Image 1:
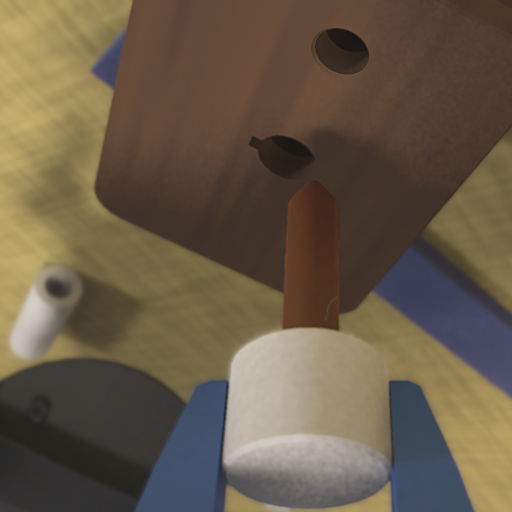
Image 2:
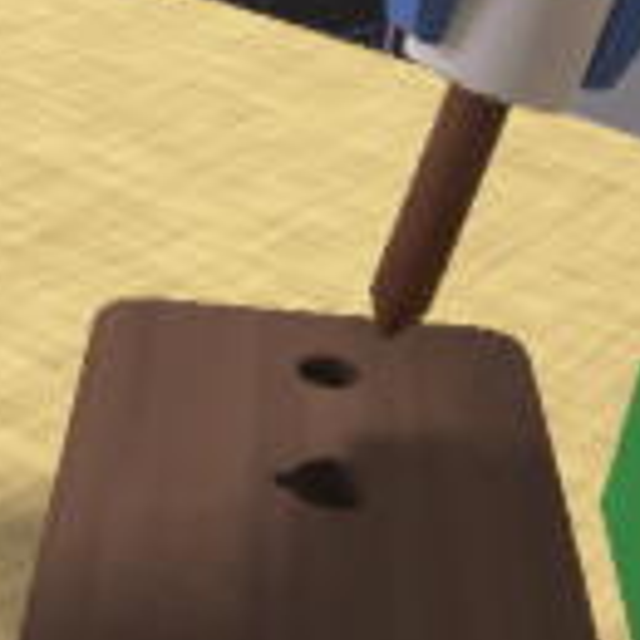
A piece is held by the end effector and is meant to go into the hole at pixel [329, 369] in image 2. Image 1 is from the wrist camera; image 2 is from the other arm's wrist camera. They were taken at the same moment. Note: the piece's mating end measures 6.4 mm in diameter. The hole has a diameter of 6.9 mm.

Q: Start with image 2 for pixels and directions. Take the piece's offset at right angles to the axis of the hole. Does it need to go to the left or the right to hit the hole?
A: left
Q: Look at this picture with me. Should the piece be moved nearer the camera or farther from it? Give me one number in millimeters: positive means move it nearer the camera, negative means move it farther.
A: -11.1 mm
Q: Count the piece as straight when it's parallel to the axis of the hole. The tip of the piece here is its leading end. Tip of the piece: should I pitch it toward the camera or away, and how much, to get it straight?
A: Away, 8°
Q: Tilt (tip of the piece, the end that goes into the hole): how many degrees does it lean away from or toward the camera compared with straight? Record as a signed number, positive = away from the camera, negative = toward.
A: -8°
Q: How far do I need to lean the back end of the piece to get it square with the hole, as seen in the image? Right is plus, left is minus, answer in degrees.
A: -13°
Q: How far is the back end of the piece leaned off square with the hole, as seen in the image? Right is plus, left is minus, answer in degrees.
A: 13°
